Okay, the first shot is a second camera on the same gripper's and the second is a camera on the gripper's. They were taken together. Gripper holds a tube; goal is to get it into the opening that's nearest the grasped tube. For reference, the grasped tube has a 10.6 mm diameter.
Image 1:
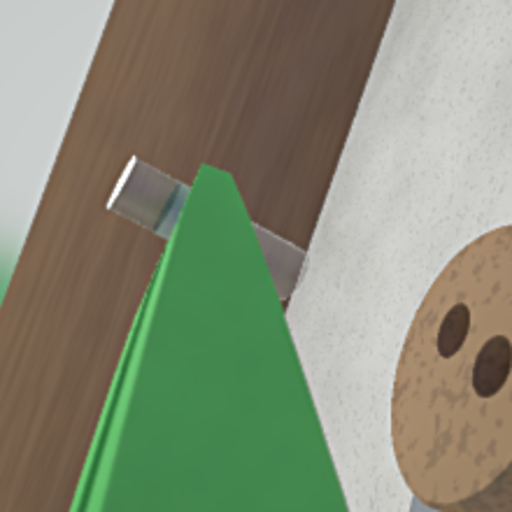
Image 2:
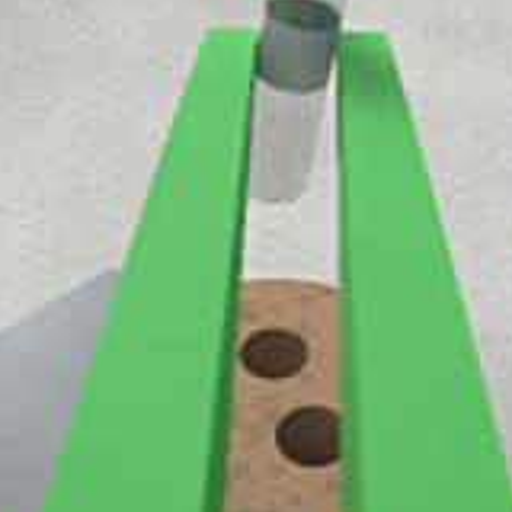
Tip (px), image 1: [295, 276]
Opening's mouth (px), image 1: [453, 330]
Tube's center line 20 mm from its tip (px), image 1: [206, 228]
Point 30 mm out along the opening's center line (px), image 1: [319, 281]
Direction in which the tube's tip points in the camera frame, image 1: [0.86, 0.46, 0.24]
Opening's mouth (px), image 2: [274, 352]
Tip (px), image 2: [270, 184]
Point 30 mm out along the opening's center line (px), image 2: [276, 210]
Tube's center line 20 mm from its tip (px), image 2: [293, 67]
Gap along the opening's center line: 35 mm
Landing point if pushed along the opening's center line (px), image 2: [268, 353]
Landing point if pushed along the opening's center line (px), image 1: [450, 333]

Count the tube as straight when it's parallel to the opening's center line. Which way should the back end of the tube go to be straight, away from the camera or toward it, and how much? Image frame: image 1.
Away from the camera, 3 degrees.

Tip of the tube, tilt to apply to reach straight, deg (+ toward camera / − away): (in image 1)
3°

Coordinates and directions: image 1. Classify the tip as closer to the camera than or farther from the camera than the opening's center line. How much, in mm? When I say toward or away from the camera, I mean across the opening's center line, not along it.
0 mm

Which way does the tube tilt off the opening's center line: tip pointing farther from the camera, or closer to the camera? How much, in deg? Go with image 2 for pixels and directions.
1° closer
